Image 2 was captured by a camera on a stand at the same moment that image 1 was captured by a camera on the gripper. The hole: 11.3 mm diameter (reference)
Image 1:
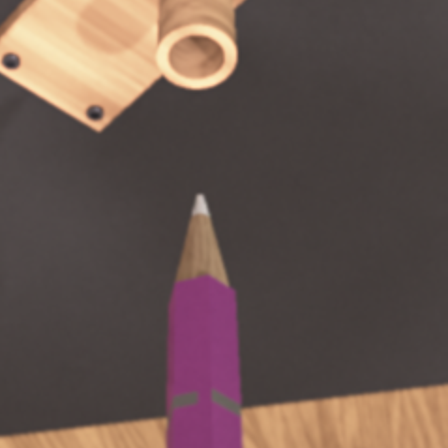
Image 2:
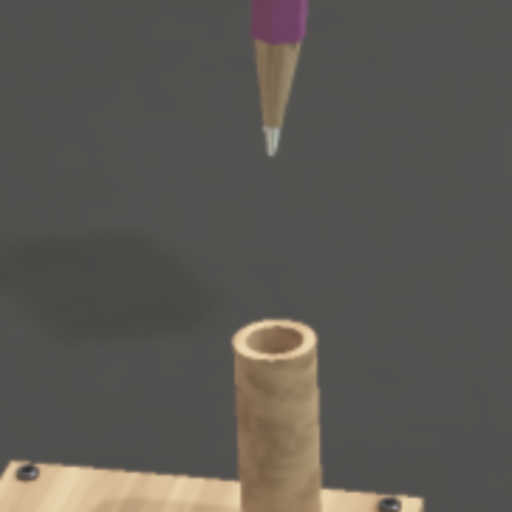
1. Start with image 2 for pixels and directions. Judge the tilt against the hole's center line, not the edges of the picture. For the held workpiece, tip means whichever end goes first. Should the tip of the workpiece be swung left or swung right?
It should be swung right.
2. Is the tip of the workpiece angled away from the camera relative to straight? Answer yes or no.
no
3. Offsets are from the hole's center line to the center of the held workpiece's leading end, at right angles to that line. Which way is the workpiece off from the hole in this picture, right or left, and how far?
Right, 1 mm
